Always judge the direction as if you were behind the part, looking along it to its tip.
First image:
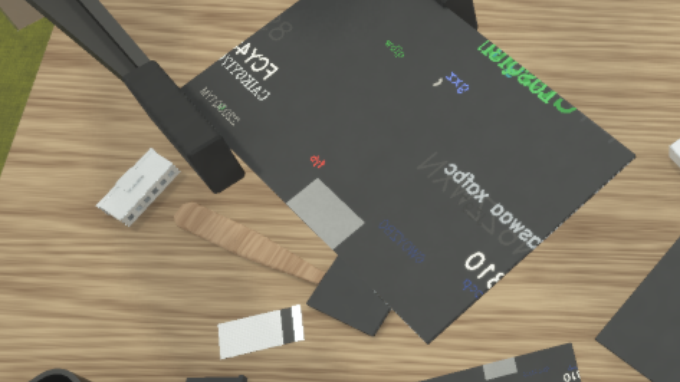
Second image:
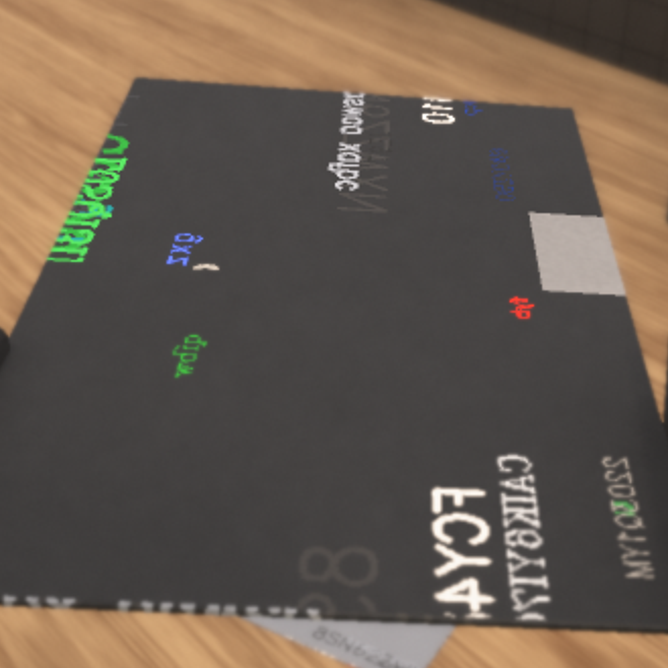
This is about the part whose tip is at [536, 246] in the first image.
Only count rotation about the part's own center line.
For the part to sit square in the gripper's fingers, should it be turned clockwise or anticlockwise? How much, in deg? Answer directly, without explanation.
6° anticlockwise
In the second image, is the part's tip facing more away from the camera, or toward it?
away
